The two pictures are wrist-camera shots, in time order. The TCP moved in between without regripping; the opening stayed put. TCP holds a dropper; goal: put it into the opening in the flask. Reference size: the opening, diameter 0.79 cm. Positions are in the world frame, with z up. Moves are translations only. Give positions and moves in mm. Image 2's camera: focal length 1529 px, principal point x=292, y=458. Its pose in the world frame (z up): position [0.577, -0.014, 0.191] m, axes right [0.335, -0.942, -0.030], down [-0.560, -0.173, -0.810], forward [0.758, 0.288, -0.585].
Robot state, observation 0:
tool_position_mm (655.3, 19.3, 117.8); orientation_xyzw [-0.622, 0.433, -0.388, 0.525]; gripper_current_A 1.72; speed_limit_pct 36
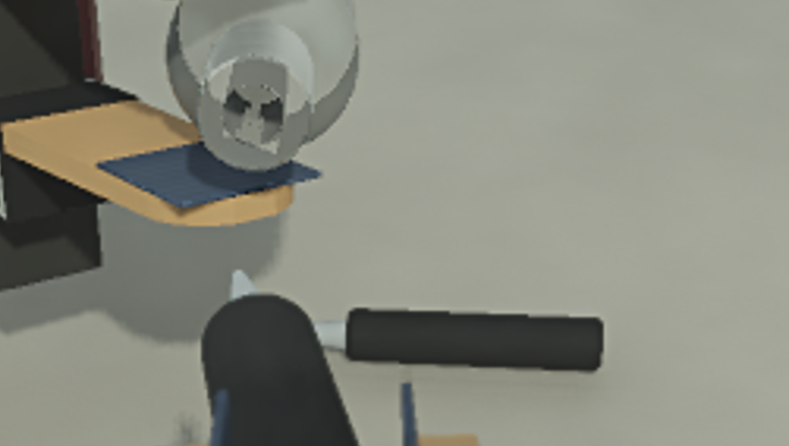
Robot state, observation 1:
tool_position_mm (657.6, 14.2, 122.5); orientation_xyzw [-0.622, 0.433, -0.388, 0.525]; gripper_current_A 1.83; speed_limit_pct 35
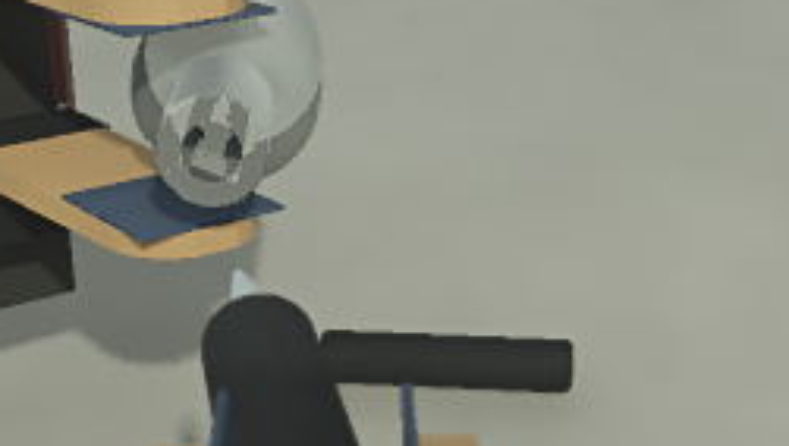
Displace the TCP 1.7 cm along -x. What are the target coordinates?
(640.6, 14.2, 122.5)
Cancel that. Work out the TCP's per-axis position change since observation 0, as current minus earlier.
(2.3, -5.1, 4.7)
